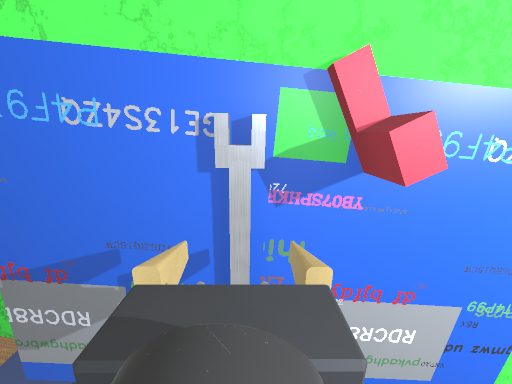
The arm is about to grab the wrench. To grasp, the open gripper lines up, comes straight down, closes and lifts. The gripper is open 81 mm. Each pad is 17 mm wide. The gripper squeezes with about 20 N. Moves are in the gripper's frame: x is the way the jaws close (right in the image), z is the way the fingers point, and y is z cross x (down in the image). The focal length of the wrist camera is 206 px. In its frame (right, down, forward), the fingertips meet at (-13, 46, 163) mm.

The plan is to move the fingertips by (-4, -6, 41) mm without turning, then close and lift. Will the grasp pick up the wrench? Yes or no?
Yes

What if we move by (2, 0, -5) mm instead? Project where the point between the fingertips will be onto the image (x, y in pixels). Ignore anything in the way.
(241, 253)

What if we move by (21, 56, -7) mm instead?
(264, 314)
